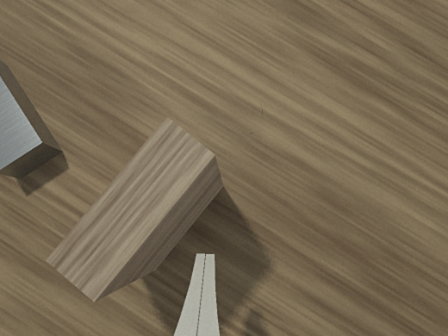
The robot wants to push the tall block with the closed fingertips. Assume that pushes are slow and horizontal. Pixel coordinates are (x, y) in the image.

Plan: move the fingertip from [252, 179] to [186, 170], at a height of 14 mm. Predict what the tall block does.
It slides, and turns counterclockwise by about 25° (seen from above).
